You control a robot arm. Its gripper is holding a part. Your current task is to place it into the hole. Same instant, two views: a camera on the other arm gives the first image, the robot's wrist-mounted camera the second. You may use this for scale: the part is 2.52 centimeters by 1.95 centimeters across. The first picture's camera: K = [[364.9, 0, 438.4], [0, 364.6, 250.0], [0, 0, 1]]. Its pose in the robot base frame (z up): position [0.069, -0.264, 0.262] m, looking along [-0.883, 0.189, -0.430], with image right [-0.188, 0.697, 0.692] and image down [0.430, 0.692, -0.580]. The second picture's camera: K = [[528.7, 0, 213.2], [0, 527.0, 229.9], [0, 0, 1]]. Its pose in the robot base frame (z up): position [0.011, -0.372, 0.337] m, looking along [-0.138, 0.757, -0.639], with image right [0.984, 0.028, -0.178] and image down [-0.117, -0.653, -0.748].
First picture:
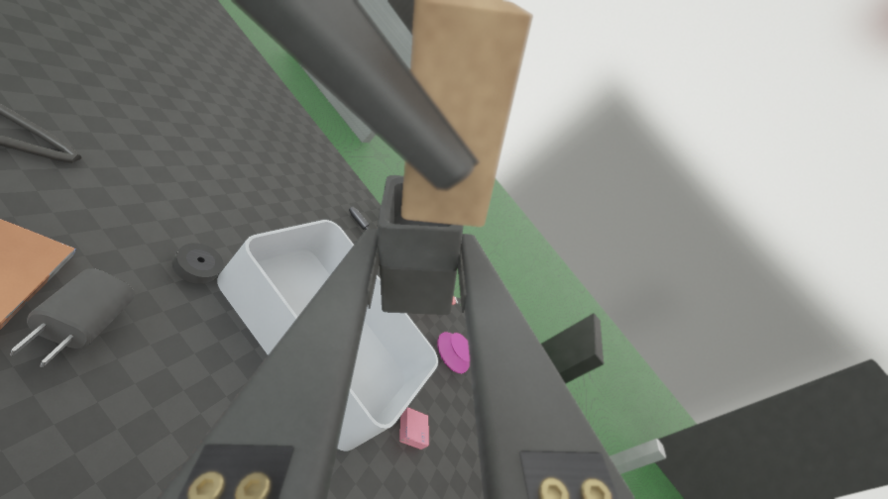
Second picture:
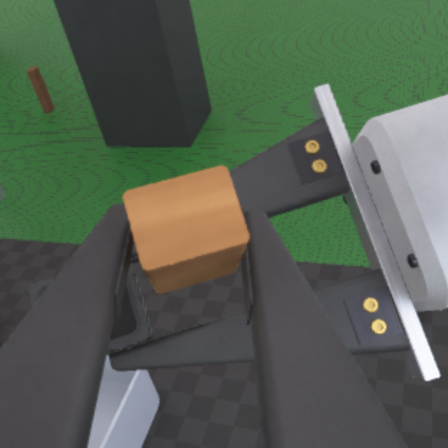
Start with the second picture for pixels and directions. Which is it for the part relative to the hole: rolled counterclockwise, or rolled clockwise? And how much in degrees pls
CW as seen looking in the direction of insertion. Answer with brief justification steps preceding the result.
Across its tip, its midline runs from (148, 264) to (228, 242)
Matched to the hole, that would run from (148, 265) to (228, 241)
So it's rolled about 1° clockwise
Answer: Clockwise, 1°
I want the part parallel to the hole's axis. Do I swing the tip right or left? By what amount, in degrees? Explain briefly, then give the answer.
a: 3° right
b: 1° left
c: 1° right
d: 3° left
Tip at (188, 253)
30 mm back along its center line: (186, 229)
If it were straight, that would be at (193, 232)
The difference has a component of 6.2 px left
At about 4.02 px/mm, that's 6.2 / 4.02 = 1.5 mm
Its back end leans asin(1.5 / 30) = 3° that way, so its tip points right
Answer: d
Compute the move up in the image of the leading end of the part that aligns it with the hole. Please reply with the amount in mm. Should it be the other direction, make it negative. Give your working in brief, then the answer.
Tip at (188, 253), hole at (89, 311)
Gap along the axis ≈ 25.2 mm
Pushed straight in, it lands at (186, 265)
Its miss has a component of 47.0 px up in the image
Scale that way ≈ 2.9 px/mm
Offset = 47.0 / 2.9 = 16.2 mm
Answer: -16.2
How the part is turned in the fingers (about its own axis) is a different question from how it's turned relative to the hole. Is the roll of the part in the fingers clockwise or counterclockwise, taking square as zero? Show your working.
Across its tip, its midline runs from (148, 264) to (228, 242)
Square in the fingers, that would run from (147, 251) to (230, 255)
So it's rolled about 19° counterclockwise
Answer: Counterclockwise
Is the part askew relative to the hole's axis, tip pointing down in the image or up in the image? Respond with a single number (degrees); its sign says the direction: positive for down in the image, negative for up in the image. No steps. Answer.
+2
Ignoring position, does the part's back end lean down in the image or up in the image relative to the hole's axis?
Up
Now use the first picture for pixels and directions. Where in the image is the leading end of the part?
(443, 195)
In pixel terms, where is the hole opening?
(421, 200)
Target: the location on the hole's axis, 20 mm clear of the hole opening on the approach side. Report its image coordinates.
(424, 150)
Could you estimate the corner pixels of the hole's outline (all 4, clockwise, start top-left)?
(394, 179), (450, 182), (453, 224), (387, 220)
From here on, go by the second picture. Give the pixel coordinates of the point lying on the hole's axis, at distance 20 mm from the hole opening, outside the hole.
(79, 307)
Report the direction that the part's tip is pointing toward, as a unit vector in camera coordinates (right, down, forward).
[-0.03, 0.24, 0.97]
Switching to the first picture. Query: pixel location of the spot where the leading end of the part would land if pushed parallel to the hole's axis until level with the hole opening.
(436, 266)
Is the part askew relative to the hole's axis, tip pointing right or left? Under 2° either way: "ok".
Left
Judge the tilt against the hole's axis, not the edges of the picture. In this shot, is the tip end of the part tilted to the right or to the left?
It's tilted to the left.
